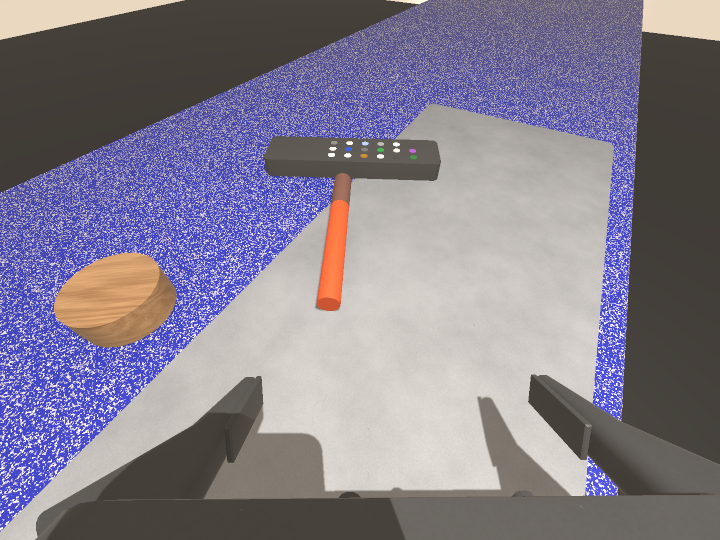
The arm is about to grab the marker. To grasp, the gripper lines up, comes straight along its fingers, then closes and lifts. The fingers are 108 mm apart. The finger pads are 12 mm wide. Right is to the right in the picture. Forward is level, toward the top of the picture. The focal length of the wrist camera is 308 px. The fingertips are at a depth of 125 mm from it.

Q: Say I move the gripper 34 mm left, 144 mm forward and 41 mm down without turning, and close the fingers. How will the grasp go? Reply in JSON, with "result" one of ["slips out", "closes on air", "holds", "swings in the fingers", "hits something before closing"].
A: {"result": "holds"}
